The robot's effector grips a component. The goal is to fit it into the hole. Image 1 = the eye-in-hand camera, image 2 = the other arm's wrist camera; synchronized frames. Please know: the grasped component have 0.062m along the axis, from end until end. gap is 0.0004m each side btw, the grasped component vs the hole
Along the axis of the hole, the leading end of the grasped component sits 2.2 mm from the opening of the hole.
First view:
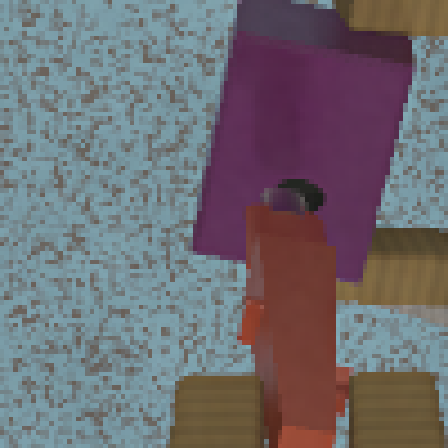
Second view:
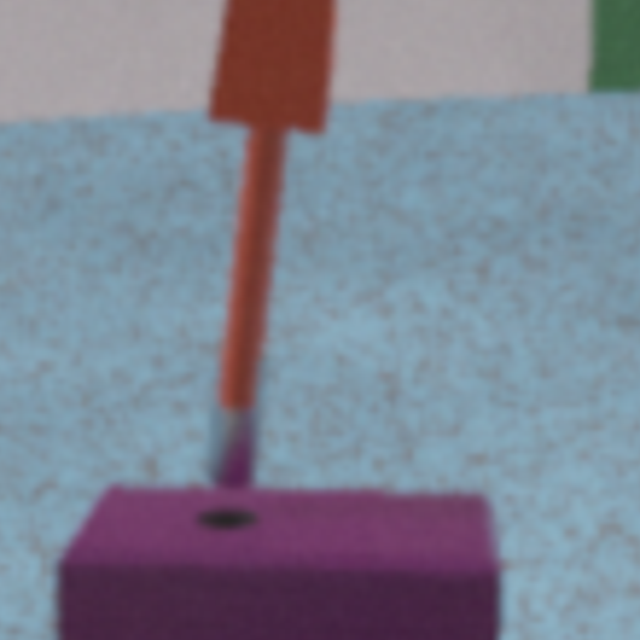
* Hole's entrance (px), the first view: (298, 196)
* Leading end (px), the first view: (283, 201)
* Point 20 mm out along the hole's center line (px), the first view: (299, 274)
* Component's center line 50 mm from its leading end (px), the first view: (298, 385)
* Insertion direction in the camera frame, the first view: [-0.03, -0.52, 0.85]
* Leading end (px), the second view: (229, 478)
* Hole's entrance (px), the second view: (227, 518)
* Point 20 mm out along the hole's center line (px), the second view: (229, 207)
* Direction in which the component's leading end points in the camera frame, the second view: [-0.11, 0.93, 0.34]
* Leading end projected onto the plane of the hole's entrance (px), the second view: (229, 512)
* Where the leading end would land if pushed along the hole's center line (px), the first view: (283, 193)

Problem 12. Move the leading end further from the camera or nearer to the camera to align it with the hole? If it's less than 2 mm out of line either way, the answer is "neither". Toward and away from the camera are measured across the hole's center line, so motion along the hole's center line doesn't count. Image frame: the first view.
neither

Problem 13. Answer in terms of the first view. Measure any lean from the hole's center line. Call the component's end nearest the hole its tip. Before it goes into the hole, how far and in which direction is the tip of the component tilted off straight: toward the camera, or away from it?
6° away from the camera

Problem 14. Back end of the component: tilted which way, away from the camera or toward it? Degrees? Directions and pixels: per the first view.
Toward the camera, 6°

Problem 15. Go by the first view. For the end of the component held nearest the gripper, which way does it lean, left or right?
right

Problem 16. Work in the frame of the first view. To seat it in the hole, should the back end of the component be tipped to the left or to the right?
left

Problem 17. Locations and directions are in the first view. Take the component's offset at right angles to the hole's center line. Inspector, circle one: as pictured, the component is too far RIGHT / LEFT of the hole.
Left
